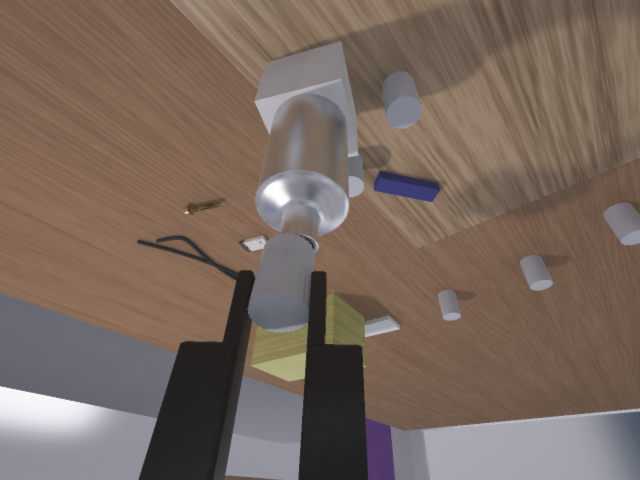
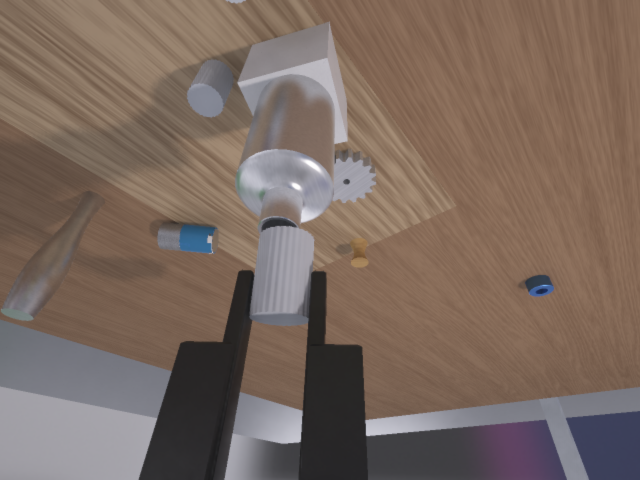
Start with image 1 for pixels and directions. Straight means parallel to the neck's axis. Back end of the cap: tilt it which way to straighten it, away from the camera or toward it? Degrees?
Away from the camera, 13°

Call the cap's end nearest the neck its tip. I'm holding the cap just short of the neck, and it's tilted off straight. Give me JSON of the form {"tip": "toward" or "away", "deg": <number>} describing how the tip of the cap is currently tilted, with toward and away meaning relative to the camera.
{"tip": "away", "deg": 13}

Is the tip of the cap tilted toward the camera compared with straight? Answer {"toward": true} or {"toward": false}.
{"toward": false}

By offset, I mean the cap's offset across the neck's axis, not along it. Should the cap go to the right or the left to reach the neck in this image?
The right

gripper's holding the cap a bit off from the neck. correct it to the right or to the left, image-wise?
to the right

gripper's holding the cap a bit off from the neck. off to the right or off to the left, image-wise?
to the left

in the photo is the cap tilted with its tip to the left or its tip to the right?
right
